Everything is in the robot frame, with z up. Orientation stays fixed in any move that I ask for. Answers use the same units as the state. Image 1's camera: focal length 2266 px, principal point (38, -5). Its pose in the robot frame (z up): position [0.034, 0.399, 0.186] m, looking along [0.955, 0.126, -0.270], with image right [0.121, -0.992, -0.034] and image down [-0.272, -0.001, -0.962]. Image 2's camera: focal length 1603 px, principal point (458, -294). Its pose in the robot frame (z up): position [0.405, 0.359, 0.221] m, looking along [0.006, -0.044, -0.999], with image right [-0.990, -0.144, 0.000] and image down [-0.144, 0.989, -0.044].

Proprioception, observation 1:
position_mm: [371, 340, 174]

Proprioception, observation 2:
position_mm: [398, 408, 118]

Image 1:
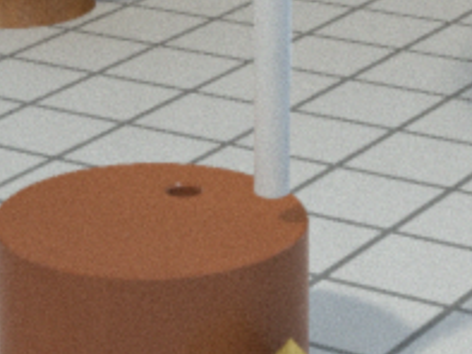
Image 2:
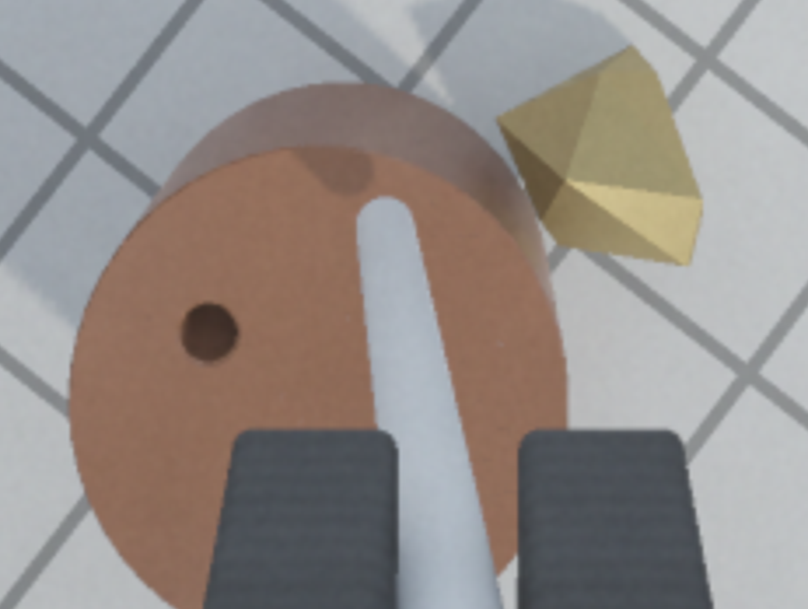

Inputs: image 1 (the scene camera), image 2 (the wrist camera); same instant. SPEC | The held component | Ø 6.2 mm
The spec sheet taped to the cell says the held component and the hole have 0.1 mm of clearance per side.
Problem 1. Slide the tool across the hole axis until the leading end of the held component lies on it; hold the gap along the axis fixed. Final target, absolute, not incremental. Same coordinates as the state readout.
[416, 425, 118]
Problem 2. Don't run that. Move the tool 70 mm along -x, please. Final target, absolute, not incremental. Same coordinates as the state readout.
[328, 408, 118]
